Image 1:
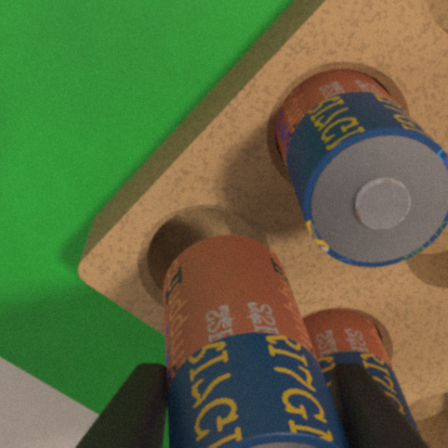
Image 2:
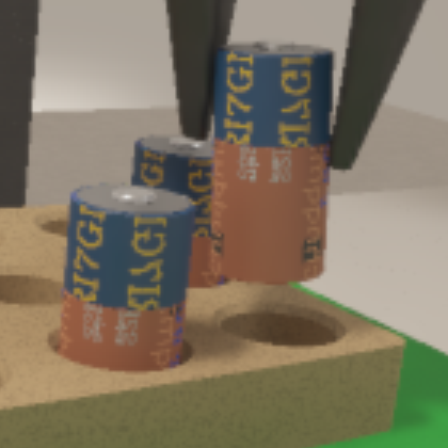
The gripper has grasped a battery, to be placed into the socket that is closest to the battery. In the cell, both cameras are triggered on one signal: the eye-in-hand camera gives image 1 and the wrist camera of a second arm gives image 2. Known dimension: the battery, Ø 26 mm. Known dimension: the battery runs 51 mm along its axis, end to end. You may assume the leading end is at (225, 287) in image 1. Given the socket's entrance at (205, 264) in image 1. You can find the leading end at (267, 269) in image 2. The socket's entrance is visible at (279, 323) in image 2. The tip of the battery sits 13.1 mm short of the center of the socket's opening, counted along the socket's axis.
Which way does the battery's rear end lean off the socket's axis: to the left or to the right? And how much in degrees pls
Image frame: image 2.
4 degrees left

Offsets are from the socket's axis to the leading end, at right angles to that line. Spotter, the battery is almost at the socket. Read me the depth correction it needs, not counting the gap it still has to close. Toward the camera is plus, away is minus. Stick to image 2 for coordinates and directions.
-2.1 mm

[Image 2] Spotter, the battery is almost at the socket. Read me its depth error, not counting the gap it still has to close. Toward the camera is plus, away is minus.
+2.1 mm

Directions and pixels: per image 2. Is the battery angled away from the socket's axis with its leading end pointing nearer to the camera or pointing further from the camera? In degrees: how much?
1 degree nearer
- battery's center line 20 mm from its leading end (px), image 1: (238, 352)
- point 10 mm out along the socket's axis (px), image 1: (205, 289)
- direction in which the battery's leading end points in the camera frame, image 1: [-0.14, -0.39, 0.91]
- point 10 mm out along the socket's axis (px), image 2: (284, 281)
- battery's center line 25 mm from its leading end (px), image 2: (271, 160)
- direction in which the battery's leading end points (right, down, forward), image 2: [-0.01, 0.98, 0.21]
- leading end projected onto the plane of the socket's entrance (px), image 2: (260, 323)
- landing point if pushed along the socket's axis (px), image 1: (222, 253)
